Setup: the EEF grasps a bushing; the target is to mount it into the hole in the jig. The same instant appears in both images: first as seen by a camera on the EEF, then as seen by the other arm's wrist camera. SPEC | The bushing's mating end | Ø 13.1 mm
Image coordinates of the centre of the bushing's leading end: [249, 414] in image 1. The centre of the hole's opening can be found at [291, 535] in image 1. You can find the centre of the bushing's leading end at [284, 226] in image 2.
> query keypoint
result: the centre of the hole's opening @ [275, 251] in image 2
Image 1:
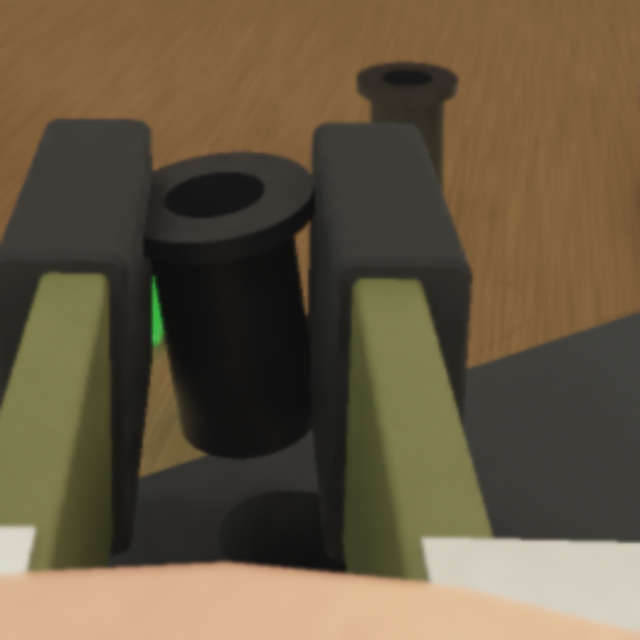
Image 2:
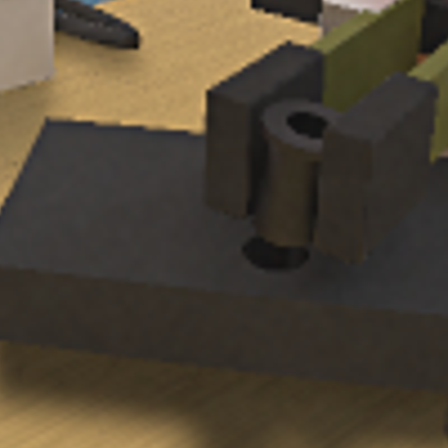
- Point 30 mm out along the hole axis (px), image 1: [285, 238]
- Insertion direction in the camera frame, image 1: [0.04, 0.96, 0.28]
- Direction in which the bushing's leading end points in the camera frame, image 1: [0.15, 0.94, 0.30]
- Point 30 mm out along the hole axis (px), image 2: [289, 121]
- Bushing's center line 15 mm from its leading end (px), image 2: [301, 161]
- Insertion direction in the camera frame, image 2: [0.01, 0.85, 0.52]
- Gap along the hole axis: 10.0 mm
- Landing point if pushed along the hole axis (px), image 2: [279, 268]
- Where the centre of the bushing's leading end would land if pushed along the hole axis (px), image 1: [251, 507]
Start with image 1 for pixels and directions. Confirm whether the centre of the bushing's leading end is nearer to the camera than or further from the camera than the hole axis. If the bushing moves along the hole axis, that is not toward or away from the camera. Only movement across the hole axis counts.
Further
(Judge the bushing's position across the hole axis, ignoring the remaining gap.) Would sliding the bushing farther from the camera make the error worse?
Yes
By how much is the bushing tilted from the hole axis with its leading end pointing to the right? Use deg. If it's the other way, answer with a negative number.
6
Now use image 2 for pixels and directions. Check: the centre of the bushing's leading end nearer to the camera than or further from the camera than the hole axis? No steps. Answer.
Nearer
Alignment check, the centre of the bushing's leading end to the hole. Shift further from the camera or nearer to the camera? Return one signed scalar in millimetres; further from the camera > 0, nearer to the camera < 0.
5.4
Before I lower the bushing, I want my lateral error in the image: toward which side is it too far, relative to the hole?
The right.
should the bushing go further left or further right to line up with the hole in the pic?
further left
